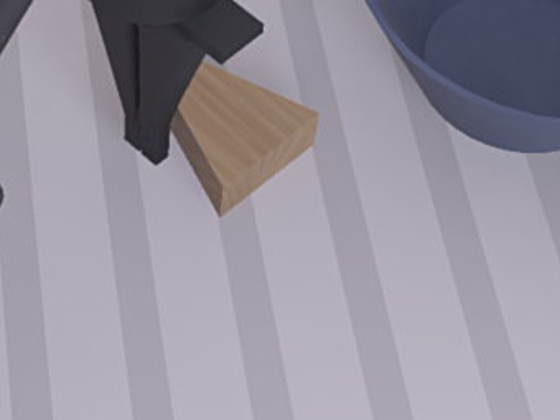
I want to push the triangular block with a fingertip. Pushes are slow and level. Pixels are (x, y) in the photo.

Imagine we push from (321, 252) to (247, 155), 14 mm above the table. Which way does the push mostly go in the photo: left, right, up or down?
up

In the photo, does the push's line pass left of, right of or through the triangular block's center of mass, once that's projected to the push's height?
Through it

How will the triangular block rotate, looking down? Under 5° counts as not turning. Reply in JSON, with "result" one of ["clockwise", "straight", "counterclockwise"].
{"result": "straight"}
